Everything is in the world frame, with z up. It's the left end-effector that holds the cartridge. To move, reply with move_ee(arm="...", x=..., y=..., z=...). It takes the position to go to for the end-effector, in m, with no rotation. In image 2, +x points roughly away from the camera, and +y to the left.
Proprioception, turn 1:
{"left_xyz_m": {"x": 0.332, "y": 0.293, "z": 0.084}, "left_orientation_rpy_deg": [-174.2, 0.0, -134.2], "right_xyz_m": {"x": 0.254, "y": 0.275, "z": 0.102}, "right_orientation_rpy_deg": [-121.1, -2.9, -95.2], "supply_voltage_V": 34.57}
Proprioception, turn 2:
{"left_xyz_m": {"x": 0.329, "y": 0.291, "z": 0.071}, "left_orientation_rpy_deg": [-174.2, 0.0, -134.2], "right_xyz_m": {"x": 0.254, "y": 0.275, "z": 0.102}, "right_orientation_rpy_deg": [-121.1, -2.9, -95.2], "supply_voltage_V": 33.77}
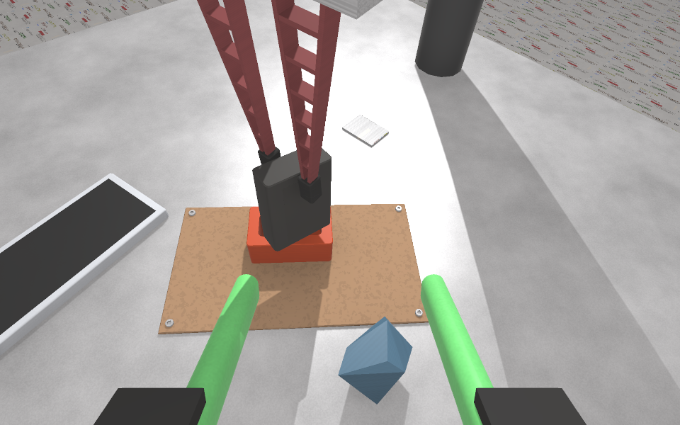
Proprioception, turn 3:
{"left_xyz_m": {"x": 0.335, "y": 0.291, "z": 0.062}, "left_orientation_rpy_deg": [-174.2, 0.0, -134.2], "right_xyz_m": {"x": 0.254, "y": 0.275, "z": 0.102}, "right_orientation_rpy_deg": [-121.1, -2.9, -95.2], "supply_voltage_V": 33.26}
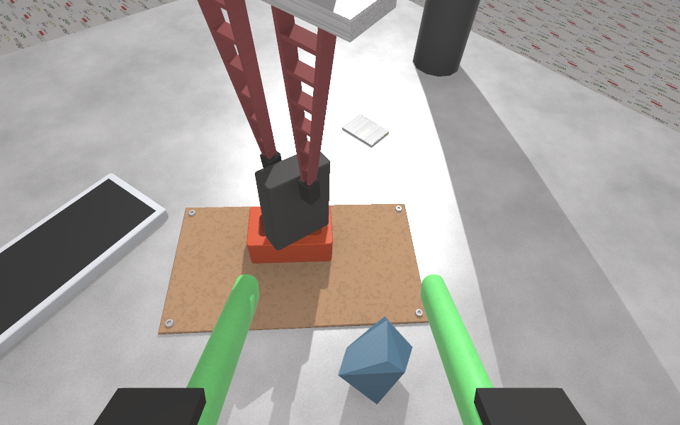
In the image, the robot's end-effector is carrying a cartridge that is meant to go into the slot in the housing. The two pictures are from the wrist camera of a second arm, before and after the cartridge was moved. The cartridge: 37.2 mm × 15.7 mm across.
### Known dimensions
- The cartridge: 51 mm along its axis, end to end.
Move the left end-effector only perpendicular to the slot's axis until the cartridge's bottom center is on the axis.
move_ee(arm="left", x=0.340, y=0.295, z=0.062)
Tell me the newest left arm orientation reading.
[-174.2, 0.0, -134.2]
